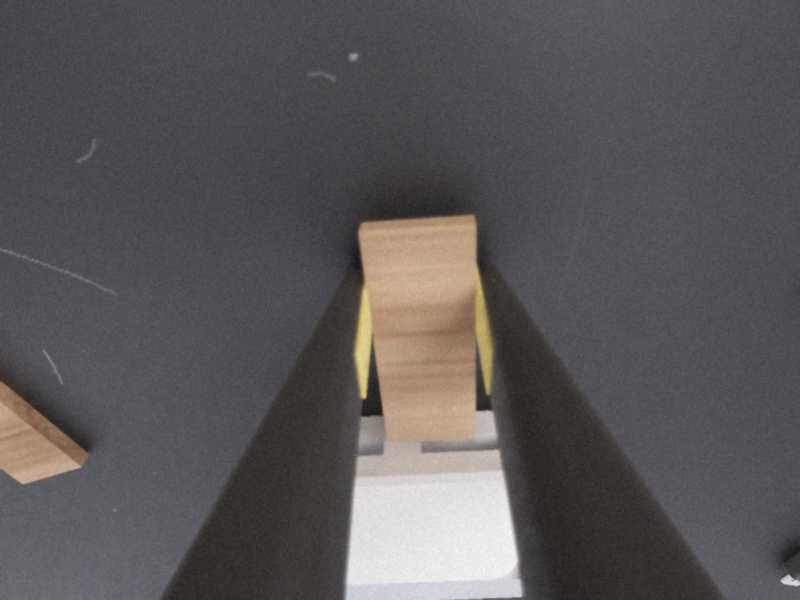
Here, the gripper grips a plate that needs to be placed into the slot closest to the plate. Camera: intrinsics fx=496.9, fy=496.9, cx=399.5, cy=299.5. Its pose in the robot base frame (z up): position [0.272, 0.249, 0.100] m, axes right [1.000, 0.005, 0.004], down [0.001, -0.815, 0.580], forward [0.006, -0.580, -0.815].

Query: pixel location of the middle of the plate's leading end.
(431, 434)
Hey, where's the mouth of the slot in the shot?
(466, 442)
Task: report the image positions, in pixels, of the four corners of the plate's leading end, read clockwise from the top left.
(388, 429), (473, 425), (475, 439), (387, 442)
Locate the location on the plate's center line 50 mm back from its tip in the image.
(420, 275)
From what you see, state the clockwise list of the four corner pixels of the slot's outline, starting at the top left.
(420, 436), (509, 432), (513, 449), (421, 453)
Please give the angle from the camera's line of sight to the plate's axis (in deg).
42°
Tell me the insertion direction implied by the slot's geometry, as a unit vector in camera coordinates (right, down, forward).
[0.07, 0.81, 0.58]
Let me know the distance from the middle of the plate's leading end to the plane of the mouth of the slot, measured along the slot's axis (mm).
2 mm
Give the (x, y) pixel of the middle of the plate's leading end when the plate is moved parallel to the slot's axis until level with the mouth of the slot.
(431, 439)
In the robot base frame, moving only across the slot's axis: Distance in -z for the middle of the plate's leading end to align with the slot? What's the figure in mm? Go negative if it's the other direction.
-1
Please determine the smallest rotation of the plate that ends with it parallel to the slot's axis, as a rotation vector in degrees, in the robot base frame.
[2, 0, -1]
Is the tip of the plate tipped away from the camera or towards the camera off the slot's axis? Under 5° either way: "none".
none
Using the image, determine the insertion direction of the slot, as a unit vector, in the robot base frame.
[0.07, -1.00, 0.00]
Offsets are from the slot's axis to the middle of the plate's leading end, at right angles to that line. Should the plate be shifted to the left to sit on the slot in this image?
No
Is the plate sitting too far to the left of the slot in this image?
Yes
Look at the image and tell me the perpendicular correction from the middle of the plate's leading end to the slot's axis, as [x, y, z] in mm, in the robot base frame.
[9.3, 0.7, 1.5]
